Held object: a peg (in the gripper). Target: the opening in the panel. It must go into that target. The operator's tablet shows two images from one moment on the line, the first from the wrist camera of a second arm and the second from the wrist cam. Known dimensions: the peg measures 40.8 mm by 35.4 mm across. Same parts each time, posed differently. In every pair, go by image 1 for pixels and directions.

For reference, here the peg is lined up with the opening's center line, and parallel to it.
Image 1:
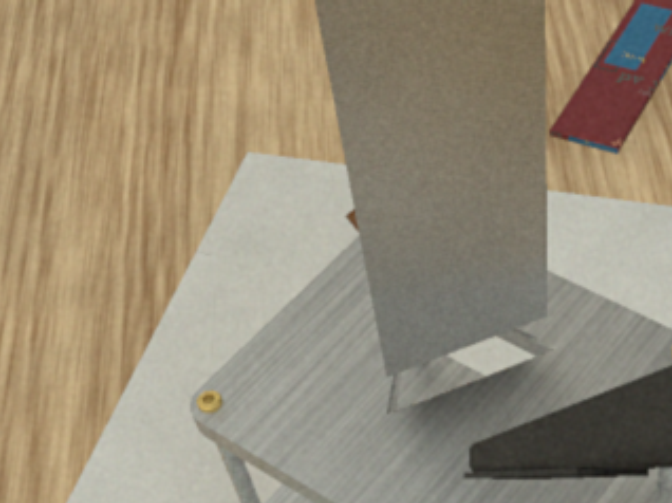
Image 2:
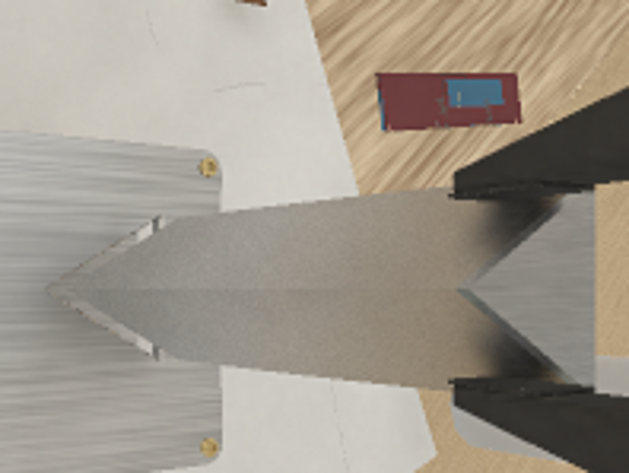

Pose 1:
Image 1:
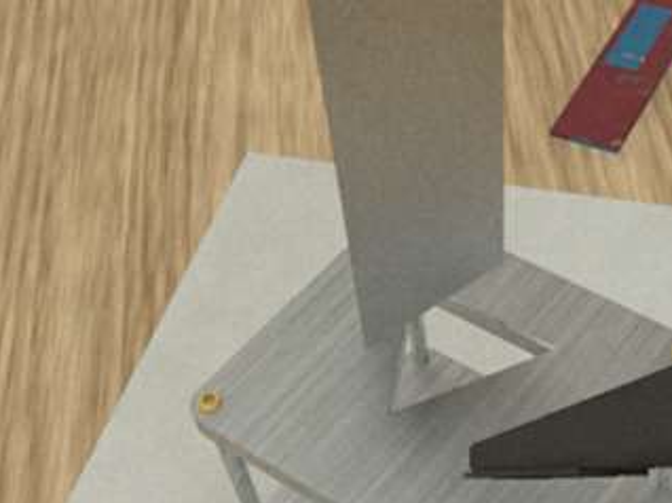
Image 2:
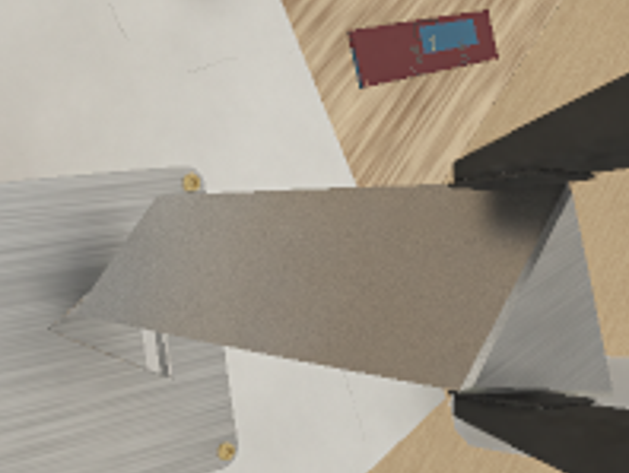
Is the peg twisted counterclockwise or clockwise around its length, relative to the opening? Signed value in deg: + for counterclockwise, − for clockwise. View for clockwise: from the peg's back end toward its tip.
15
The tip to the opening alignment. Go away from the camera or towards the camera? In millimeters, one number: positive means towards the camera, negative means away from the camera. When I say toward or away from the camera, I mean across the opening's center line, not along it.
6.4
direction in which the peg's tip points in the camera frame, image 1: [0.00, 0.51, 0.86]

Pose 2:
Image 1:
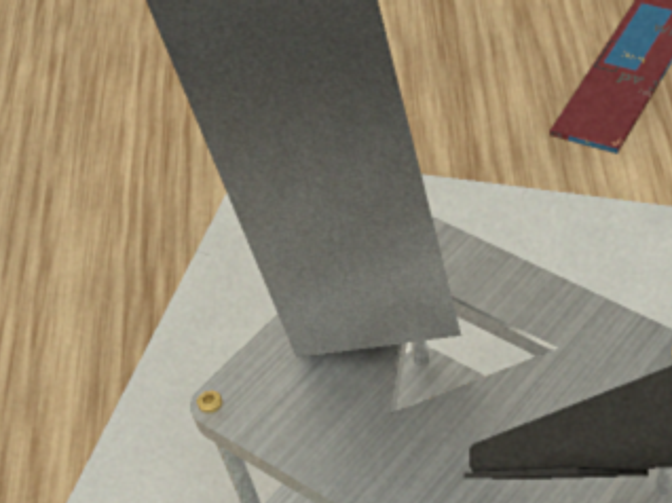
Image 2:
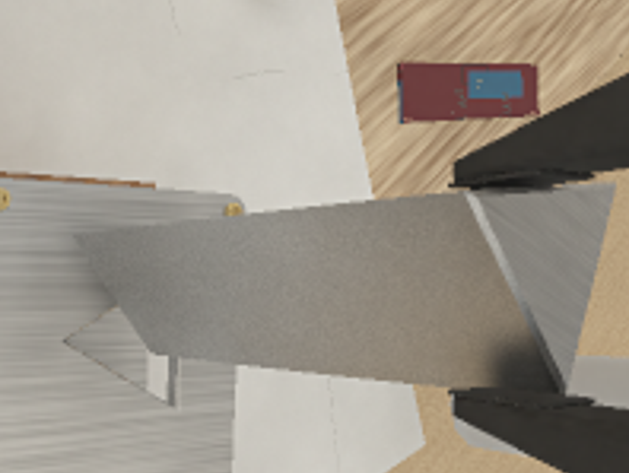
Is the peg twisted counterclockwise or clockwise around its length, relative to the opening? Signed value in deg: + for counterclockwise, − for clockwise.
-23
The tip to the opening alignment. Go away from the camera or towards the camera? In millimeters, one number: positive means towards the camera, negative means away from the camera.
11.4
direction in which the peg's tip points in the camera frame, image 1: [0.15, 0.58, 0.80]

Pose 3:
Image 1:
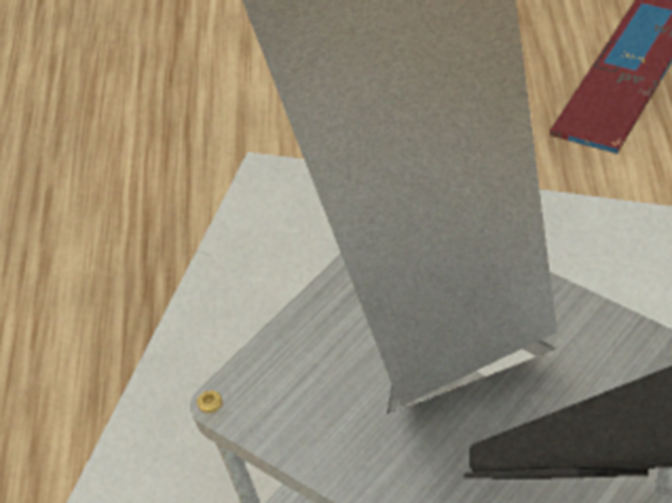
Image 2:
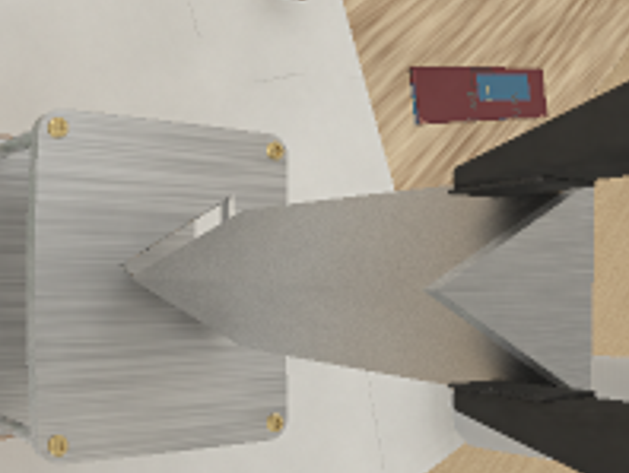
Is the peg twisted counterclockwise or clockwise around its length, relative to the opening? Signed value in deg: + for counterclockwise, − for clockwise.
0
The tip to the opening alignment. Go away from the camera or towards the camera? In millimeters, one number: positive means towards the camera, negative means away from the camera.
-2.7
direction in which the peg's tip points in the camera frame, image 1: [0.11, 0.41, 0.90]

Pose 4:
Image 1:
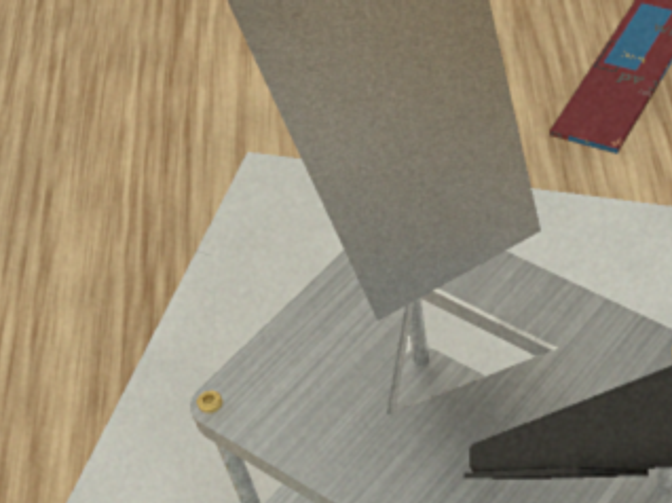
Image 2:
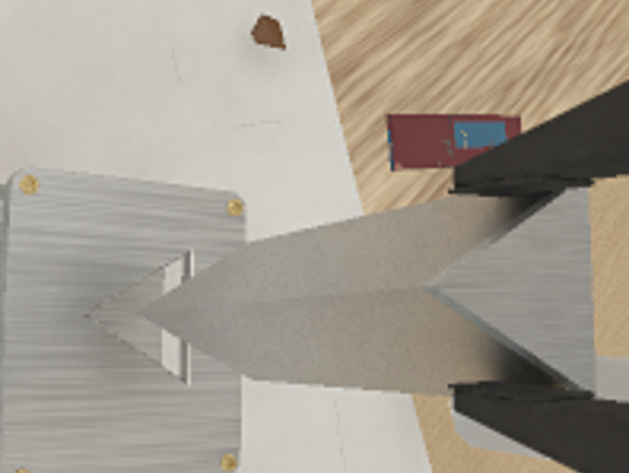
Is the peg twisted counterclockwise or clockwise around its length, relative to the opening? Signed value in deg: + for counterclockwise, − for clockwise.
2
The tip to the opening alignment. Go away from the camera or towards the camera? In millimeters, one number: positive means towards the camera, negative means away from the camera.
2.4
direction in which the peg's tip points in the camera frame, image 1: [0.17, 0.43, 0.89]
